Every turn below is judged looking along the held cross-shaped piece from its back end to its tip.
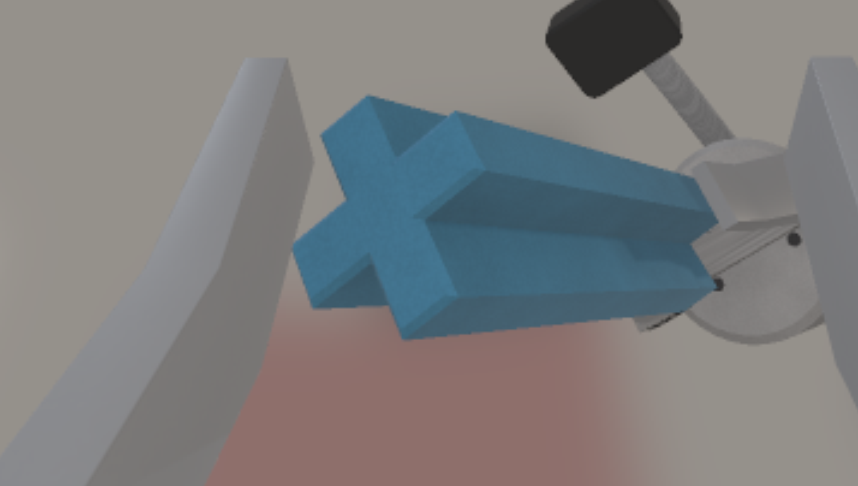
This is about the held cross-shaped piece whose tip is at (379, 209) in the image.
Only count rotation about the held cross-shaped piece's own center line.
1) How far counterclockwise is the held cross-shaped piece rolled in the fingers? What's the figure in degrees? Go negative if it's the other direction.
-5.2
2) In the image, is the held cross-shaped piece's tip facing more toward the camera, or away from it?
toward
